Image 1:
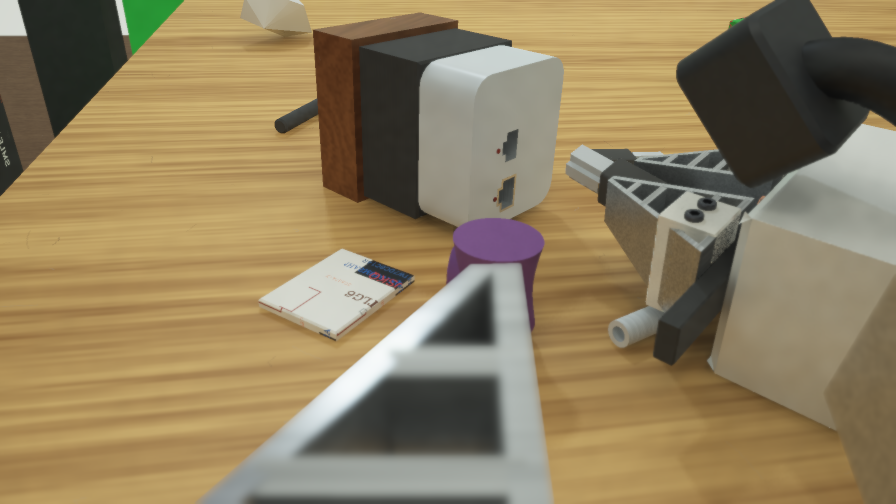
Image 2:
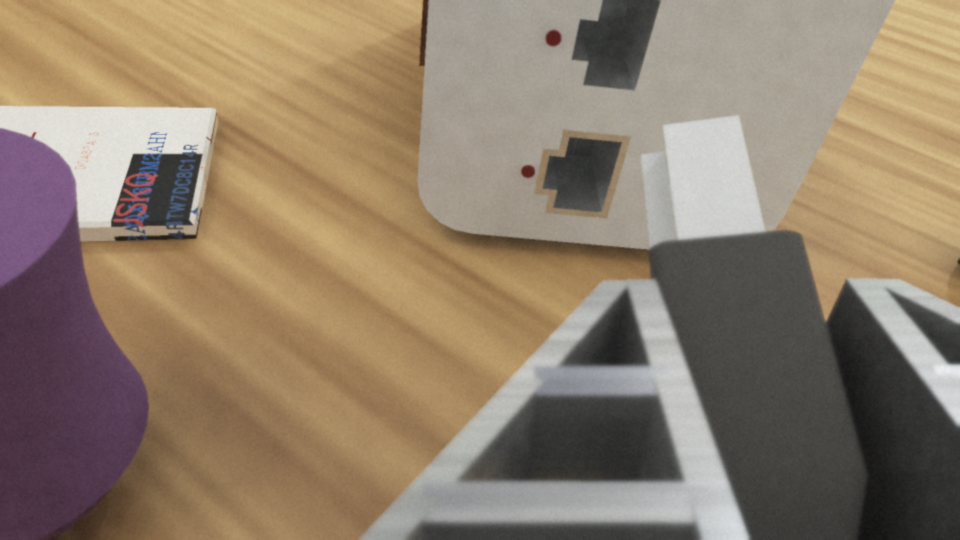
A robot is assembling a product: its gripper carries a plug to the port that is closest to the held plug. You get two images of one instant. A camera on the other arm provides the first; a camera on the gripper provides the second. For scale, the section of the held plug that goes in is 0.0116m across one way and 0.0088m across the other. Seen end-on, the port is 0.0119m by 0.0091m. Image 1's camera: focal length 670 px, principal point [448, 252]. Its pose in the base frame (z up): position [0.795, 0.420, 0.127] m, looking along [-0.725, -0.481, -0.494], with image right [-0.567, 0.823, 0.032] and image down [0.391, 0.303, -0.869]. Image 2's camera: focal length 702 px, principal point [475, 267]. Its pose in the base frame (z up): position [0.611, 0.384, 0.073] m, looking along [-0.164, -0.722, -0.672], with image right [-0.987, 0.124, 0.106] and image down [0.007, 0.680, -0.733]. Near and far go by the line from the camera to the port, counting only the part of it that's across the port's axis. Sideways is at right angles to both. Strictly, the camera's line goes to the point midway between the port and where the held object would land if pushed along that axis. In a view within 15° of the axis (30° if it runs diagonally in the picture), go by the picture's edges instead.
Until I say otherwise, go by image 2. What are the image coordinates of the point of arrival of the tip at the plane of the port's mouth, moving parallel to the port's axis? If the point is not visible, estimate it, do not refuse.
[653, 46]

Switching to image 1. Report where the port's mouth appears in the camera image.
[511, 145]

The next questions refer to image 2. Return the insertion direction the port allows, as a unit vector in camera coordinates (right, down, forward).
[0.01, -0.67, 0.74]

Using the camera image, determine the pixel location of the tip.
[700, 164]

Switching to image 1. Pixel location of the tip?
[575, 160]

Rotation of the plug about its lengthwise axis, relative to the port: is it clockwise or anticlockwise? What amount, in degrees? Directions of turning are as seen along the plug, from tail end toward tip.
Anticlockwise, 20 degrees

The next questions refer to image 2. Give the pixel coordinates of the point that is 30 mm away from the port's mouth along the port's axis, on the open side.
[665, 186]

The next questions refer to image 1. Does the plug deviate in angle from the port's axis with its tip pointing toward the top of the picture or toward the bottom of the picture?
Up

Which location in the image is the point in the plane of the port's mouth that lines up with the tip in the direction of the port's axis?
[518, 142]

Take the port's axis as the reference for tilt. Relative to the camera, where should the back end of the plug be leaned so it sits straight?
Toward the camera

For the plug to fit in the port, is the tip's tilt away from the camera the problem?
No

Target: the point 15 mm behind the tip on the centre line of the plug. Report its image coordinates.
[608, 179]

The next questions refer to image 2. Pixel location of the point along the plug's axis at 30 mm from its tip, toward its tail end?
[749, 457]

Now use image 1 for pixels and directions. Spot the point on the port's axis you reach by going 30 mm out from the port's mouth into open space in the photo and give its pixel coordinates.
[578, 167]

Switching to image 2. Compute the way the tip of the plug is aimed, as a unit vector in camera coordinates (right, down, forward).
[0.08, -0.79, 0.61]

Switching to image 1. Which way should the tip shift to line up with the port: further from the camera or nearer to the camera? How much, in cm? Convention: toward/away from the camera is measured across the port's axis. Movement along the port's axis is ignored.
Nearer, 0.4 cm

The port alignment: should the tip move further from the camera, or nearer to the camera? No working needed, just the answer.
Nearer

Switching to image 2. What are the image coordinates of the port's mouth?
[620, 44]

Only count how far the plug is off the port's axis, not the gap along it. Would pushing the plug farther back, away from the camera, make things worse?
Yes

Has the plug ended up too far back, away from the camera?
Yes
